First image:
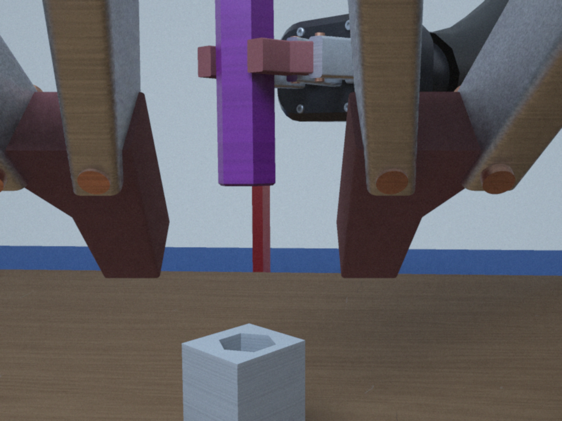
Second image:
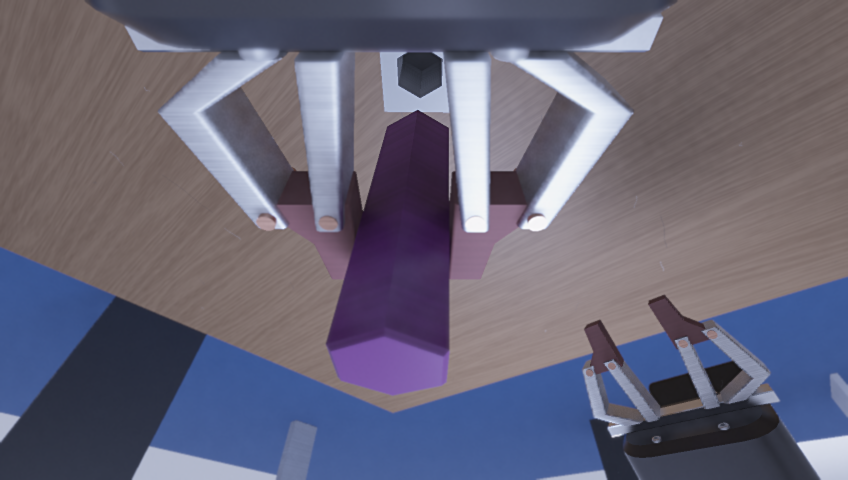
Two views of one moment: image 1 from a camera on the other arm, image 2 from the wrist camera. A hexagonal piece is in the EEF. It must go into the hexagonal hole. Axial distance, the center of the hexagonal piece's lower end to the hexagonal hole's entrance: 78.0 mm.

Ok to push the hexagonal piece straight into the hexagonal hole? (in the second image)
Not yet. Shift the hexagonal piece 1.6 mm left and 0.5 mm closer to the camera. Then guide it straight in.
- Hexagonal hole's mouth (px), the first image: (247, 342)
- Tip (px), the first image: (246, 185)
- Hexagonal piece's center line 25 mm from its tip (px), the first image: (245, 133)
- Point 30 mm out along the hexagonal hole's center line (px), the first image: (246, 283)
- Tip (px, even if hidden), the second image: (418, 142)
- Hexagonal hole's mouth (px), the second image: (419, 72)
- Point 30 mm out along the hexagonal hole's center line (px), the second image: (418, 93)
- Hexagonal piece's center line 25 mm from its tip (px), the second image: (414, 175)
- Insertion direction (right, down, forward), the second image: [0.02, -0.70, 0.71]
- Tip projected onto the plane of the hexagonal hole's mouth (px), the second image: (422, 73)
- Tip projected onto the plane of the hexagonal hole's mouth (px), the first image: (248, 343)

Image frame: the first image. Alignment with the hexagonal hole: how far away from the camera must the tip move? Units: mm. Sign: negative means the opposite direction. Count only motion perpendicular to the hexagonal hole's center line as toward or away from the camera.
1.6

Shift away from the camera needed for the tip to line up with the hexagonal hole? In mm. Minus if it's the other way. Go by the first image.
1.6
